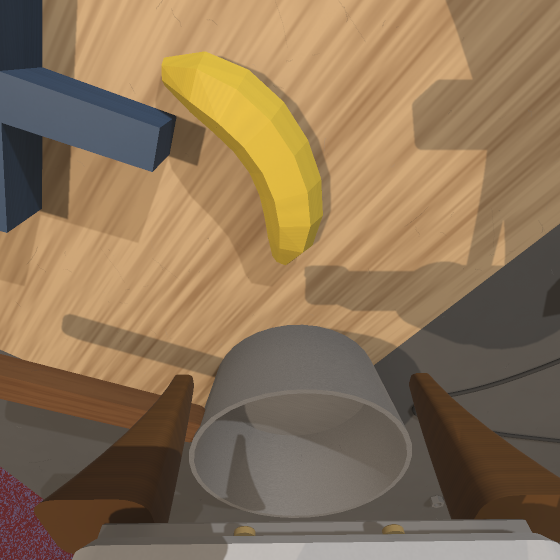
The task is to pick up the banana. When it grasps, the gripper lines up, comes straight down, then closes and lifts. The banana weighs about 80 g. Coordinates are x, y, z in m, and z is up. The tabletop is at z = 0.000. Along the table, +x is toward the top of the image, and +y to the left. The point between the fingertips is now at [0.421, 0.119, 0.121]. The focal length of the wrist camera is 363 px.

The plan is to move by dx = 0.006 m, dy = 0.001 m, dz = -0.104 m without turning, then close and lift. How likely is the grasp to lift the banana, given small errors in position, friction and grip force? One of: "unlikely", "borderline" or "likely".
borderline
